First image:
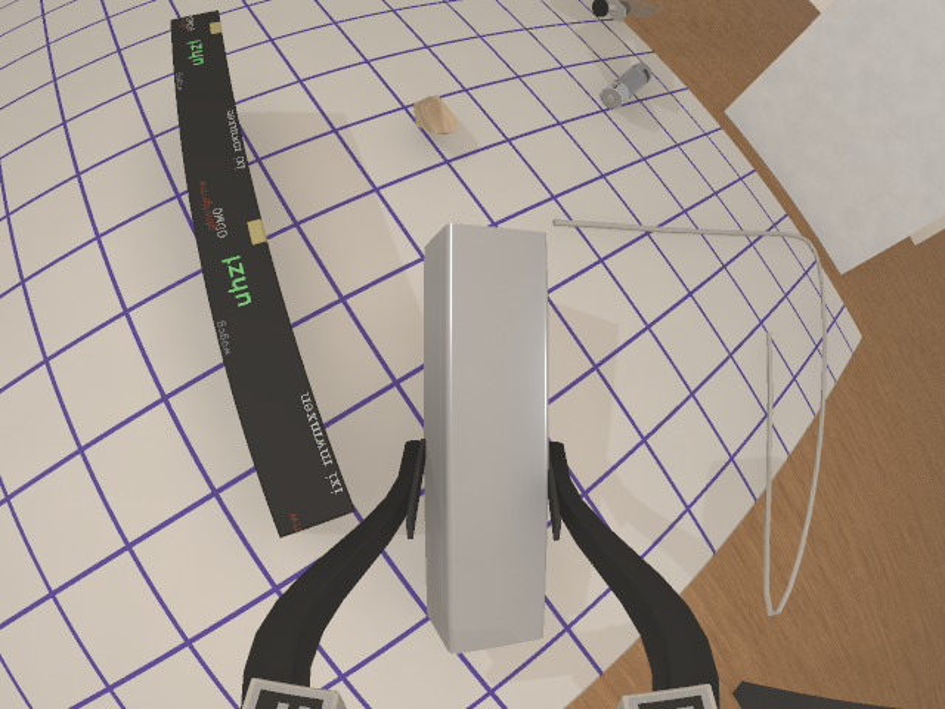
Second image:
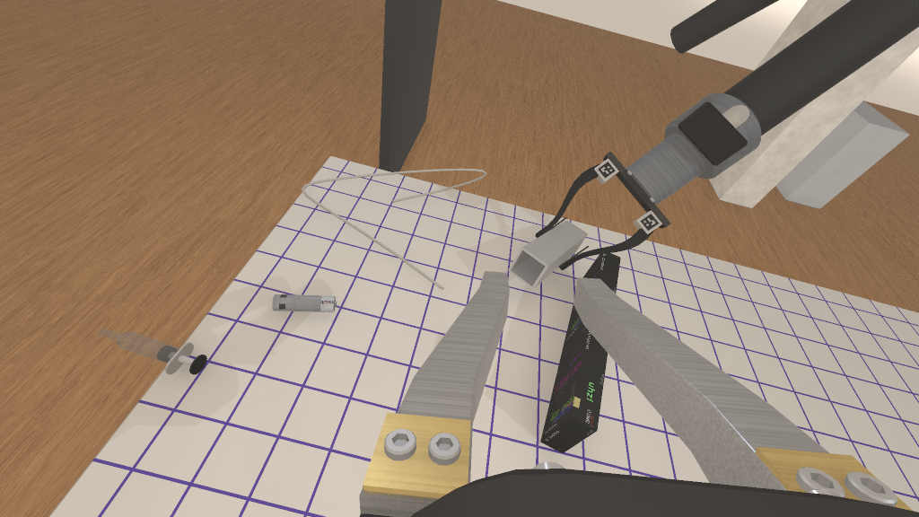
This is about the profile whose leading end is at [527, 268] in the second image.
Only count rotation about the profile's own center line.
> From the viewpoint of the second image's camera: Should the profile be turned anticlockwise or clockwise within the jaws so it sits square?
Clockwise
